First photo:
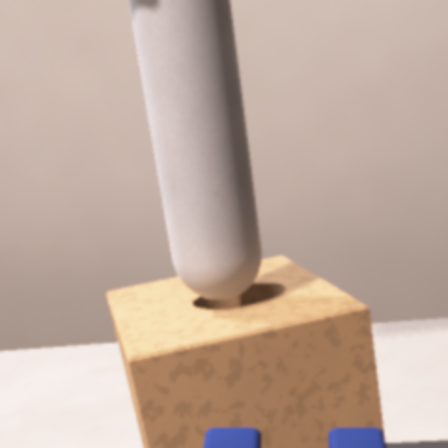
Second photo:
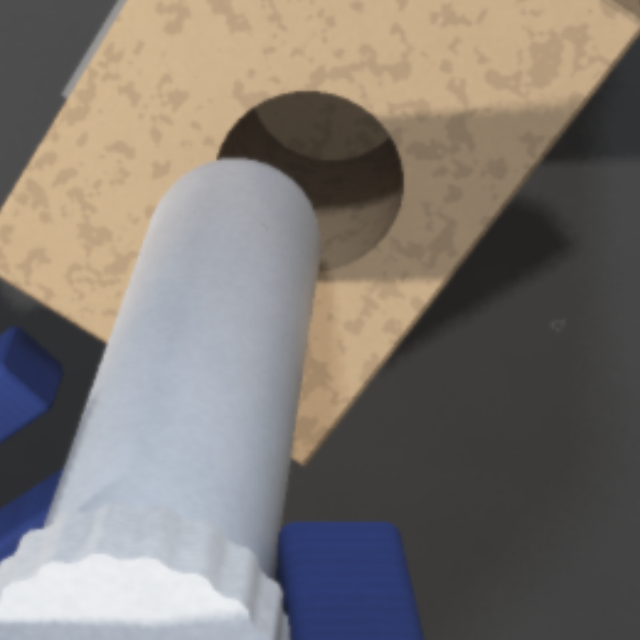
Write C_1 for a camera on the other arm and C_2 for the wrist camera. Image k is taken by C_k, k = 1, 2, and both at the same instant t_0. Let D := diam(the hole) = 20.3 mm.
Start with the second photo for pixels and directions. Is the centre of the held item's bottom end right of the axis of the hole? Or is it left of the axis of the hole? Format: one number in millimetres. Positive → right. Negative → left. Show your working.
Tip at (242, 212), hole at (307, 183)
Gap along the axis ≈ 1.7 mm
Pushed straight in, it lands at (243, 207)
Its miss has a component of 55.7 px left
Scale that way ≈ 9.34 px/mm
Offset = 55.7 / 9.34 = 6.0 mm
So: -6.0

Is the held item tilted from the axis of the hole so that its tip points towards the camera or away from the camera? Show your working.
Tip at (242, 212)
50 mm back along its center line: (184, 445)
If it were straight, that would be at (177, 424)
The difference has a component of 19.1 px away from the camera
At about 10.5 px/mm, that's 19.1 / 10.5 = 1.8 mm
Its back end leans asin(1.8 / 50) = 2° that way, so its tip points towards the camera
So: towards

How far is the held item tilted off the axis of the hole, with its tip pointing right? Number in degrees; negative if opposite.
-1

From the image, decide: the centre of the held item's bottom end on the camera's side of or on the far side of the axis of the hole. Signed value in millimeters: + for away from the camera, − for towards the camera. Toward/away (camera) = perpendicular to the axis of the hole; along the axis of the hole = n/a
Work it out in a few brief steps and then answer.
The second photo: tip at (242, 212), hole at (307, 183)
The first photo: tip at (223, 297), hole at (239, 295)
Let g be the gap along the axis, d the offset away from the second photo's camera, and s the offset to the right in the second photo
s ≈ -6.0 mm
In the second photo it looks 4.4 mm out along the axis: 0.34 g + 0.94 d + 0.04 s = 4.4
In the first photo it looks 0.1 mm out along the axis: 0.97 g - 0.2 d + 0.11 s = 0.1
Solving: g = 1.7 mm, d = 4.3 mm
So: 4.3
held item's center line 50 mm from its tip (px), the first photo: (184, 28)
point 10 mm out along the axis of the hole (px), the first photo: (230, 248)
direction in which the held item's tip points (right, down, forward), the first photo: [0.11, 0.91, 0.39]
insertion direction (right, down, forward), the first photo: [0.15, 0.92, 0.37]
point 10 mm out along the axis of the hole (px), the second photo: (300, 217)
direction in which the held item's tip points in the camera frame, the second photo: [0.15, -0.52, 0.84]
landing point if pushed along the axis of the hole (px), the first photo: (225, 305)

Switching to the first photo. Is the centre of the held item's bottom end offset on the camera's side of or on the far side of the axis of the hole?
camera's side
